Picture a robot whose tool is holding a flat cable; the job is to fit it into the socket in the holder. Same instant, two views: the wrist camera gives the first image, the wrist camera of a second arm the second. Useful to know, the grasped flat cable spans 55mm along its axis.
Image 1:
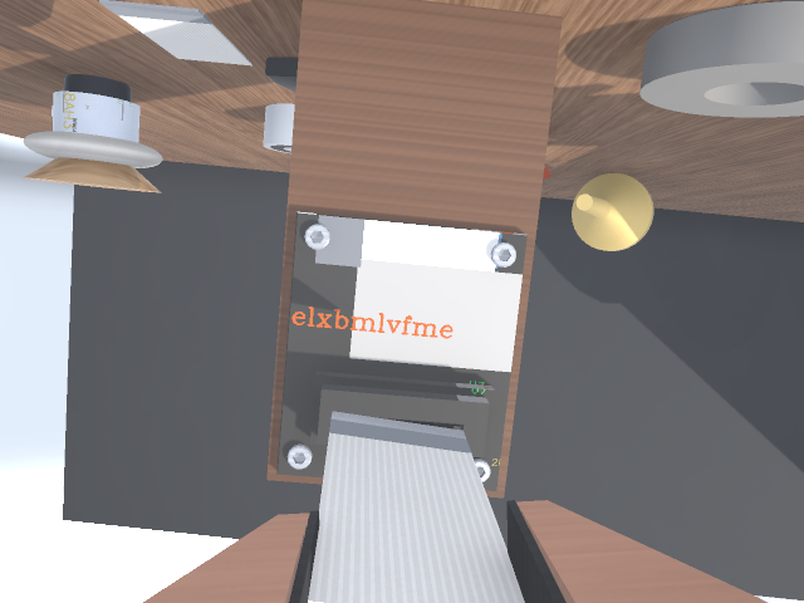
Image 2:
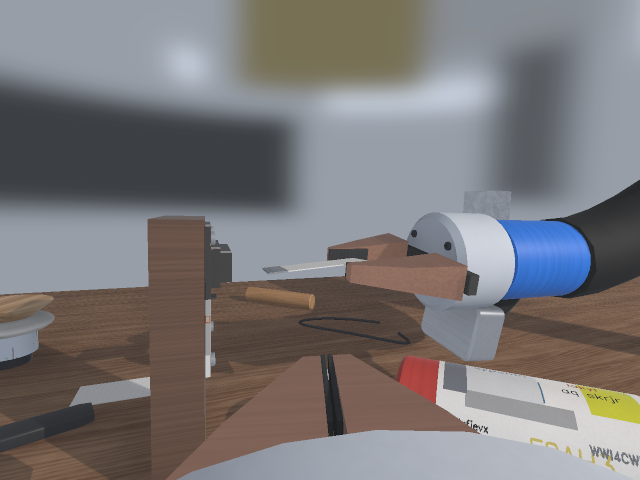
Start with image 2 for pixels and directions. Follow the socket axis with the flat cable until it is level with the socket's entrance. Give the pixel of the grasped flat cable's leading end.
(229, 272)
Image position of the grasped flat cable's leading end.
(265, 271)
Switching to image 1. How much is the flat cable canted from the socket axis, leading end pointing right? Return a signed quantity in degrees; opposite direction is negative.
-0.5
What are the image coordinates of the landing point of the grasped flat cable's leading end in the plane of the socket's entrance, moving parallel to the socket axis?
(395, 397)
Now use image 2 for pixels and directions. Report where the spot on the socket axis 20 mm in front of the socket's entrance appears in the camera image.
(268, 260)
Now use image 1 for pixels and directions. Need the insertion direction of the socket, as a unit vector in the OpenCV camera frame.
[-0.04, -0.12, 0.99]
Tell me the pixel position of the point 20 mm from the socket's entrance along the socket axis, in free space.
(407, 455)
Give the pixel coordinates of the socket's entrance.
(403, 423)
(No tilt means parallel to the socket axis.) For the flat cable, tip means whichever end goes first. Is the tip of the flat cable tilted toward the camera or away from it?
toward
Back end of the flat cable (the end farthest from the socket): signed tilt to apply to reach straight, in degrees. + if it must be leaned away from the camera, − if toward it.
-5.6°
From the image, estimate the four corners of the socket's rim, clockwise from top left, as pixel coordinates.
(344, 415), (462, 425), (461, 431), (343, 422)
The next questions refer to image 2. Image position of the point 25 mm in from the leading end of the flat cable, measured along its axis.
(310, 265)
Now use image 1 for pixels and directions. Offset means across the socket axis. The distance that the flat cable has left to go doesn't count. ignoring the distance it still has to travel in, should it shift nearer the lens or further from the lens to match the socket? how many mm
further from the lens, 6.5 mm
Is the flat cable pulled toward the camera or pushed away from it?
pulled
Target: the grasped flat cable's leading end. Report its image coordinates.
(398, 422)
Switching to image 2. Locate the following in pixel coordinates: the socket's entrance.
(229, 261)
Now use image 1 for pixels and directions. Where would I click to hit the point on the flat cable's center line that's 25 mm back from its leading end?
(406, 484)
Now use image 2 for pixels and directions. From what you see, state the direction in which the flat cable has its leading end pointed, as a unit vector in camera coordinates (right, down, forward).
[-0.96, 0.09, -0.27]
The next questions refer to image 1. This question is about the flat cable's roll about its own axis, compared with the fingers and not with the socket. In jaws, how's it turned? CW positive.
+12.4°
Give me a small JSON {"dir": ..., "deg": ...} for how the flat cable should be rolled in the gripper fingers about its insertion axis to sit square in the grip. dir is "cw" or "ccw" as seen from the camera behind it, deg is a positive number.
{"dir": "ccw", "deg": 12.4}
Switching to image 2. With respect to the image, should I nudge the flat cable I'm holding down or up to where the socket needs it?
up
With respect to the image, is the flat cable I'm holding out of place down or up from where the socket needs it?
down
